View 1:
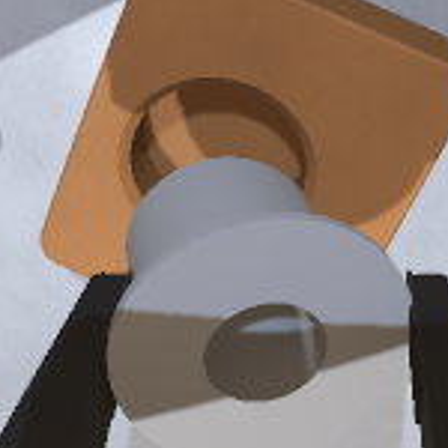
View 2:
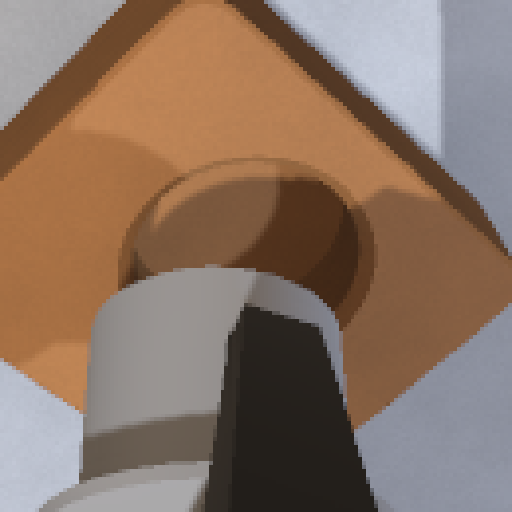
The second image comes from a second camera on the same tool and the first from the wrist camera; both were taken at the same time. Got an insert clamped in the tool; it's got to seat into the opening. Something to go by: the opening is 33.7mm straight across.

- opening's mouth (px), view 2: [248, 270]

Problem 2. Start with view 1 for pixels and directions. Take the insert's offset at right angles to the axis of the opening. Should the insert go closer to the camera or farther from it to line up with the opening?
Closer

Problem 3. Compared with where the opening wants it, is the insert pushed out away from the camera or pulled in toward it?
Pushed out

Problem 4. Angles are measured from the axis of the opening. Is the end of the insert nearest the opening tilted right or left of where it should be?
left

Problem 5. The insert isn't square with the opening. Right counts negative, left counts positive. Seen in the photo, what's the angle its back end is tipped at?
-17°
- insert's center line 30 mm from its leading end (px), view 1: [262, 346]

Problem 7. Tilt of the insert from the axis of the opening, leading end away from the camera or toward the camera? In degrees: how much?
away, 5°

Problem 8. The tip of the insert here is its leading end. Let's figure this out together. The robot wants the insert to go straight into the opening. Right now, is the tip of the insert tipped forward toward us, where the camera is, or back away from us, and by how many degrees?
Back away from us, 5 degrees.
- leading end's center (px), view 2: [215, 344]
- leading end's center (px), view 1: [221, 243]
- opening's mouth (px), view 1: [215, 171]
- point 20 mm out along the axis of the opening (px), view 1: [200, 225]
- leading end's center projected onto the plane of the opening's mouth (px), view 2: [204, 276]
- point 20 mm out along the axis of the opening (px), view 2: [267, 357]
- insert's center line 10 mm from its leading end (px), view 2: [215, 408]

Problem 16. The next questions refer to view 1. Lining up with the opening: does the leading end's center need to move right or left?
left

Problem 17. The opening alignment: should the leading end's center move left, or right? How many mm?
left, 4 mm
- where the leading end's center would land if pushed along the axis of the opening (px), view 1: [231, 198]

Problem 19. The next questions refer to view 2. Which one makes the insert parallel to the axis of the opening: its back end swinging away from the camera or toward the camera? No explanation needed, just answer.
toward

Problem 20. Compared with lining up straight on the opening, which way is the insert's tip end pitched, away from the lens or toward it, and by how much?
Toward the lens, 16°
